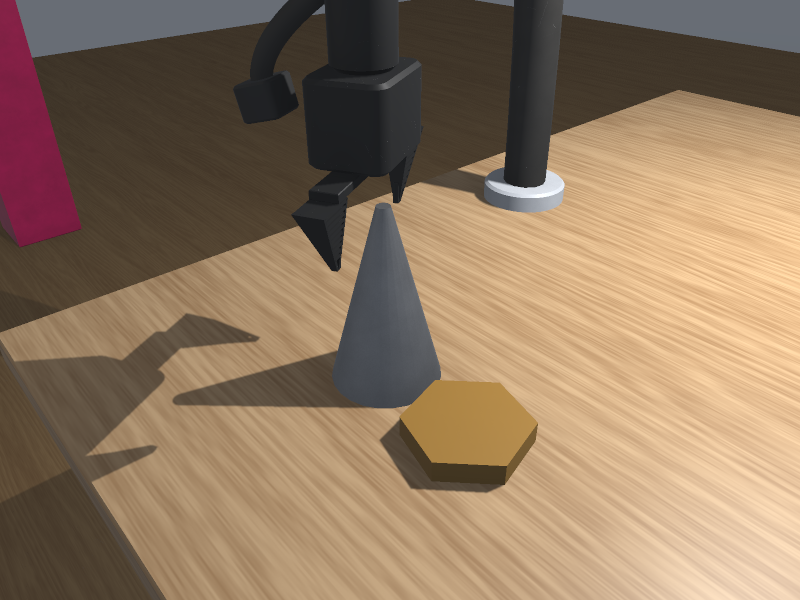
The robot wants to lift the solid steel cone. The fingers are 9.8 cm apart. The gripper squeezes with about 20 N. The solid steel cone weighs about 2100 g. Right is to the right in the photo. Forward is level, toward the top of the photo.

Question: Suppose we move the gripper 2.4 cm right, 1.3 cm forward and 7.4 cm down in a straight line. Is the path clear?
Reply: No
